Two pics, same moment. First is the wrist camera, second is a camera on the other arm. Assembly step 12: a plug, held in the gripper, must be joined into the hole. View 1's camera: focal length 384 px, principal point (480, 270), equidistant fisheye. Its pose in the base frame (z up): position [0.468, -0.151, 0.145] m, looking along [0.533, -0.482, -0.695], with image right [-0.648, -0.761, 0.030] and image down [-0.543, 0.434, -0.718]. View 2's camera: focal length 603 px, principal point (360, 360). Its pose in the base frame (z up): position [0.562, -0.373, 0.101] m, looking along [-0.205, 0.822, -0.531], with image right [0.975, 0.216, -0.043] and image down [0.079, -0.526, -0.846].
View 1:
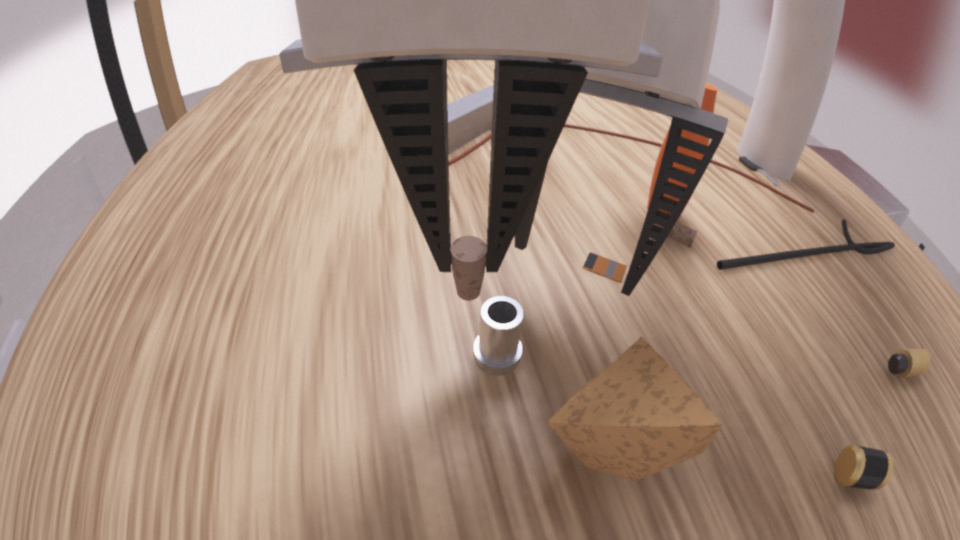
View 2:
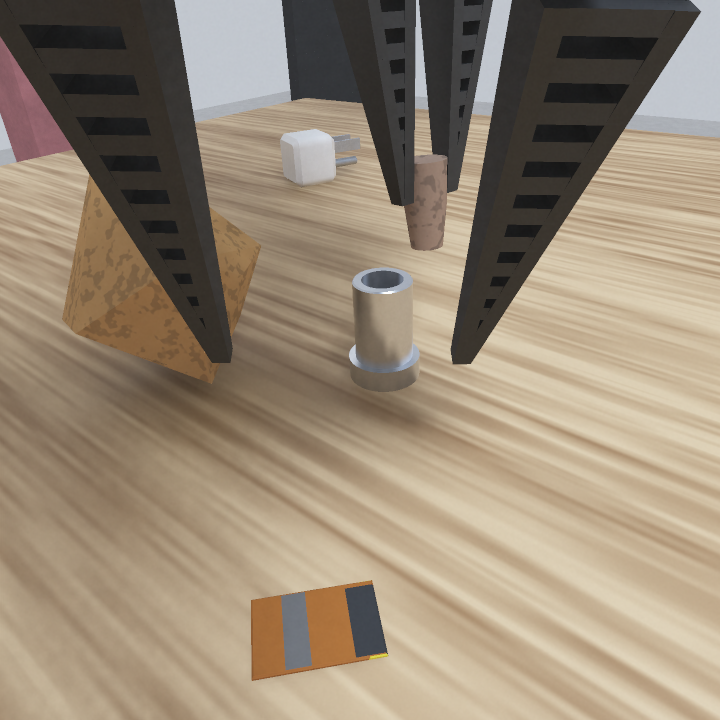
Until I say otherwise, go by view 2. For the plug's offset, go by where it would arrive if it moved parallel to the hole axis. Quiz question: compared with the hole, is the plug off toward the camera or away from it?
Away from it

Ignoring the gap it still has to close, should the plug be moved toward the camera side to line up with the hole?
Yes

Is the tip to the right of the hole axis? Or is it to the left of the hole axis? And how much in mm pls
12 mm right

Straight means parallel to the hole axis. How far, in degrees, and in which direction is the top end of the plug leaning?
3.0° to the left

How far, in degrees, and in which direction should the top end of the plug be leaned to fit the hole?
3.0° to the right

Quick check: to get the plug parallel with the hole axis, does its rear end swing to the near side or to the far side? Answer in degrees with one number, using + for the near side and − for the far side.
+3.9
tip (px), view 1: (468, 291)
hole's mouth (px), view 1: (502, 311)
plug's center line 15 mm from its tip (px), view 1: (468, 264)
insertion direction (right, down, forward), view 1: [-0.03, 0.72, 0.69]
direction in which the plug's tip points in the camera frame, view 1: [-0.03, 0.66, 0.75]
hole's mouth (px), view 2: (382, 279)
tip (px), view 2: (426, 245)
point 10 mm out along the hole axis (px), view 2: (381, 245)
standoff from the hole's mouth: 7 mm
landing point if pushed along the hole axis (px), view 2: (426, 270)
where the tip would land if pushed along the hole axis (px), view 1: (468, 304)

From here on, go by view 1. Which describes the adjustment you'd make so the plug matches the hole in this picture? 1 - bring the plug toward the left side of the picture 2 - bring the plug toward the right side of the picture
2
